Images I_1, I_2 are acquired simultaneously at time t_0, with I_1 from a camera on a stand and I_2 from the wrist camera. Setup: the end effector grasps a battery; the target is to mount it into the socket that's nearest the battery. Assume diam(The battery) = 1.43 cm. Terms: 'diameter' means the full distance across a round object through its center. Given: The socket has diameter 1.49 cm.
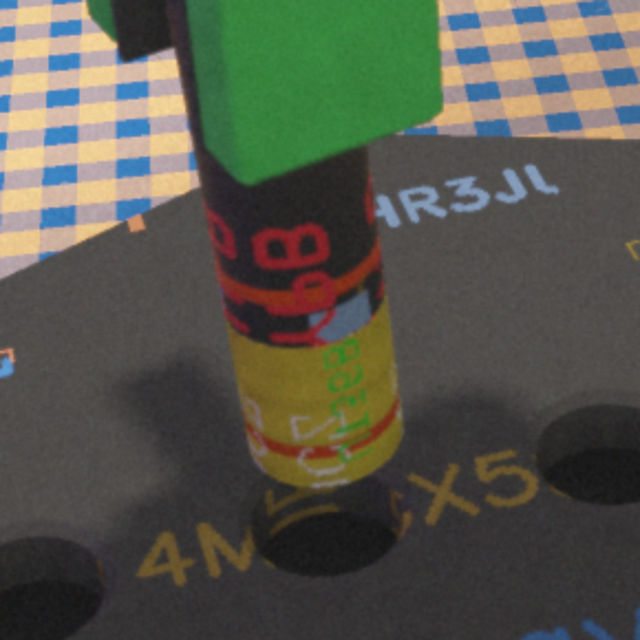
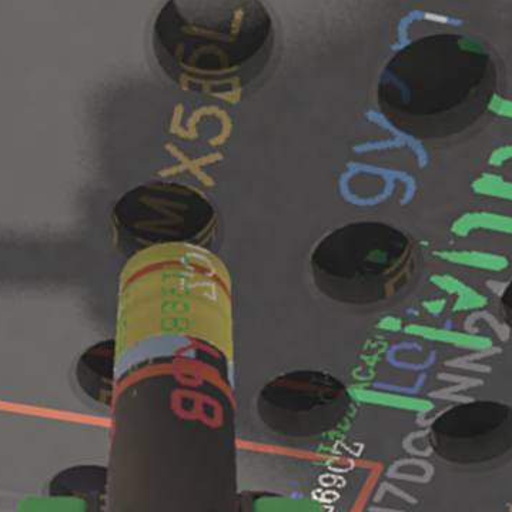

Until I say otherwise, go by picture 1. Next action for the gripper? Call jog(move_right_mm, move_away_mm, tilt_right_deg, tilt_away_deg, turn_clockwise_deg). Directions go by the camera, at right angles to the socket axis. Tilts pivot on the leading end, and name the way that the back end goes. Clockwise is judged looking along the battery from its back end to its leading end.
jog(-0.8, 1.6, 2, 1, 0)
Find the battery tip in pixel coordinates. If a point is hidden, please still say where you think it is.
[326, 435]
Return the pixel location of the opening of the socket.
[326, 512]
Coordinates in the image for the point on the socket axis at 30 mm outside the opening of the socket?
[300, 262]
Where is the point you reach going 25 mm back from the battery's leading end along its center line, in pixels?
[292, 220]
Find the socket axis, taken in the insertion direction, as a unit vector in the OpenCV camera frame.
[0.04, 0.82, 0.58]
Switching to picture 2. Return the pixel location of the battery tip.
[175, 282]
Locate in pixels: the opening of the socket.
[163, 231]
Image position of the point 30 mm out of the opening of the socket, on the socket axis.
[157, 383]
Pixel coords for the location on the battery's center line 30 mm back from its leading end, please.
[172, 462]
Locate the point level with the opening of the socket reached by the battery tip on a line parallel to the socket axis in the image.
[176, 231]
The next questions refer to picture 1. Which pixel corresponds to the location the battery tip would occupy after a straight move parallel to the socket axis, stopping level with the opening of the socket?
[335, 523]
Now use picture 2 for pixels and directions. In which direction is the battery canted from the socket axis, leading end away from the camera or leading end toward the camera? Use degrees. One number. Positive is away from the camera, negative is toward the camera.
-3
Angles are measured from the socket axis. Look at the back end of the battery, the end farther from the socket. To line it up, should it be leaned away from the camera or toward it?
Toward it
